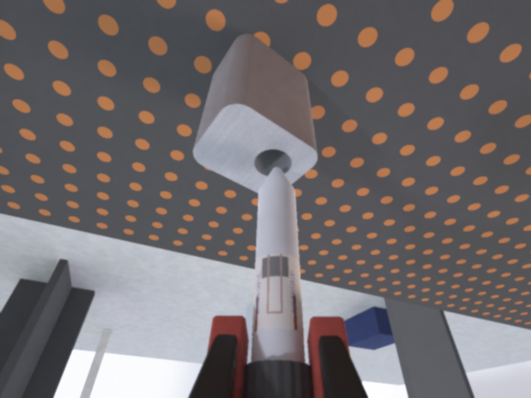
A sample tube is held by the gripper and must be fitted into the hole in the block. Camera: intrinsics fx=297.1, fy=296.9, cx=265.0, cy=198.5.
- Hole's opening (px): (272, 163)
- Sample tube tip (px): (276, 170)
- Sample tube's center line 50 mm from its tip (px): (277, 287)
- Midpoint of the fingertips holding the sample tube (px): (277, 328)
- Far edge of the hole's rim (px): (273, 176)
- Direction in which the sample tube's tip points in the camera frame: [0.02, -0.77, 0.64]
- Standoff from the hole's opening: 1.4 mm
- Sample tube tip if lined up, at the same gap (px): (272, 166)
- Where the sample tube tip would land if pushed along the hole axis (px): (276, 167)
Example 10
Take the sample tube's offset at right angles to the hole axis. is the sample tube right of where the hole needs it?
yes
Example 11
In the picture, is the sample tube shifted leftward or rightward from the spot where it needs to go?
It's shifted rightward.
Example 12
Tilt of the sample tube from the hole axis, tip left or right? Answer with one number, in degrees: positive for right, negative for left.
0
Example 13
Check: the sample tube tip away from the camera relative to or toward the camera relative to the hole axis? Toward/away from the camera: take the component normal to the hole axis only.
Away
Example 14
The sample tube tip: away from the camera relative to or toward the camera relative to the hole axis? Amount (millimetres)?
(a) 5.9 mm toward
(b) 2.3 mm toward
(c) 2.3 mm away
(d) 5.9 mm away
c
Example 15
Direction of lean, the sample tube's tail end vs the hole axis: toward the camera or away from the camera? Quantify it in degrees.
0 degrees
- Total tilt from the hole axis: 0 degrees
